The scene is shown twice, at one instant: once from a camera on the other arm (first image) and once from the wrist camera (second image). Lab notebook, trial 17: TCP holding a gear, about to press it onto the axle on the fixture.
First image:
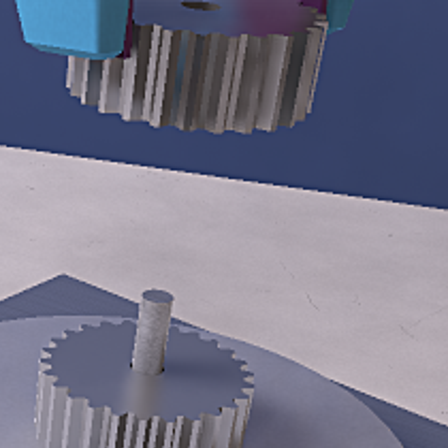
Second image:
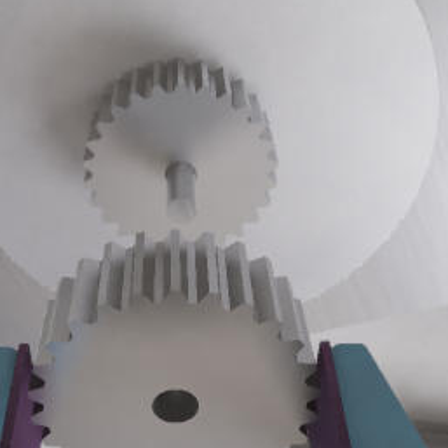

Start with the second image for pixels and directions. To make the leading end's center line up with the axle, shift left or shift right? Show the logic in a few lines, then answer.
Leading end at [175, 339], axle at [181, 211]
Gap along the axis ≈ 32.2 mm
Pushed straight on, it lands at [174, 218]
Its miss has a component of 7.6 px left
Scale that way ≈ 5.72 px/mm
Offset = 7.6 / 5.72 = 1.3 mm
Answer: right
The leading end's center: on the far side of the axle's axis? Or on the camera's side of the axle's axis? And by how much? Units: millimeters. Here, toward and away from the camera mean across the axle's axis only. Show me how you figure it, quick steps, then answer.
The second image: leading end at [175, 339], axle at [181, 211]
The first image: leading end at [187, 95], axle at [157, 296]
Let g be the gap along the axis, d the offset away from the second image's camera, and s the offset to the right in the second image
s ≈ -1.3 mm
In the second image it looks 17.9 mm out along the axis: 0.52 g + 0.85 d + 0.01 s = 17.9
In the first image it looks 30.2 mm out along the axis: 0.92 g + 0.29 d - 0.28 s = 30.2
Solving: g = 31.9 mm, d = 1.5 mm
Answer: far side, 1.5 mm
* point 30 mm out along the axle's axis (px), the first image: [184, 113]
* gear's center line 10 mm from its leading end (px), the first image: [197, 26]
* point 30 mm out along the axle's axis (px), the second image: [184, 321]
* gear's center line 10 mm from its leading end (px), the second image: [175, 390]
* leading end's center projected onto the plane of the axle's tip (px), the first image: [158, 291]
